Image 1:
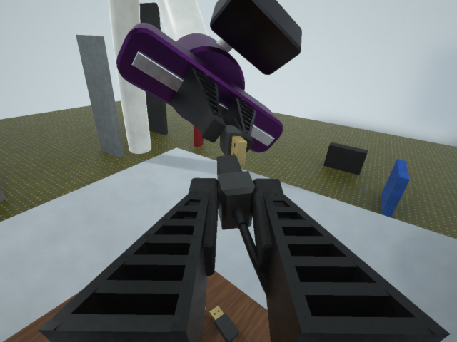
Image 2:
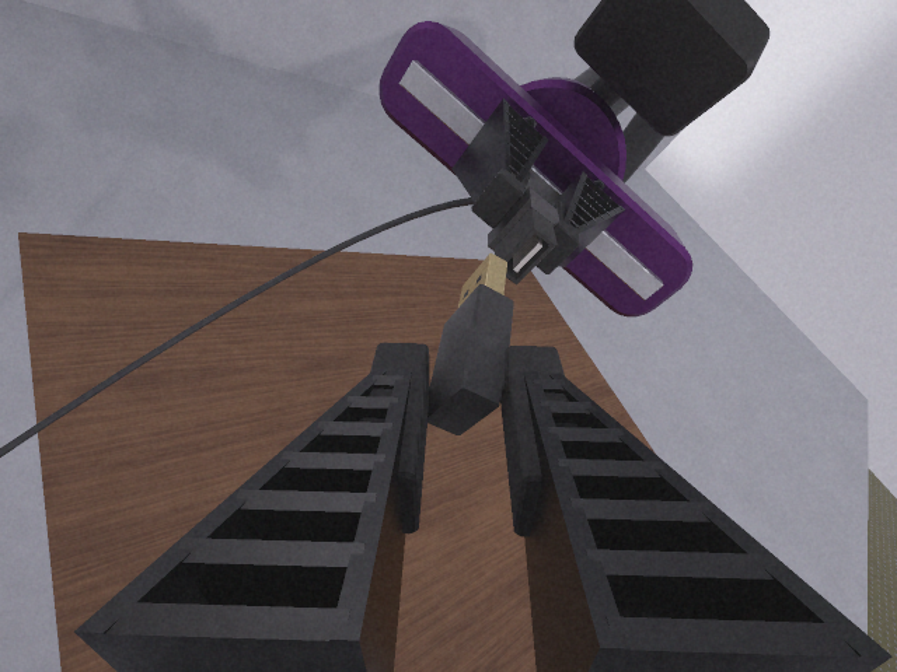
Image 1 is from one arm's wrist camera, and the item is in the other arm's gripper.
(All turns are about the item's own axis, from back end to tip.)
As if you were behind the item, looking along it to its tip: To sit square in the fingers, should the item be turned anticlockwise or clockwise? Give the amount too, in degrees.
Anticlockwise, 28°
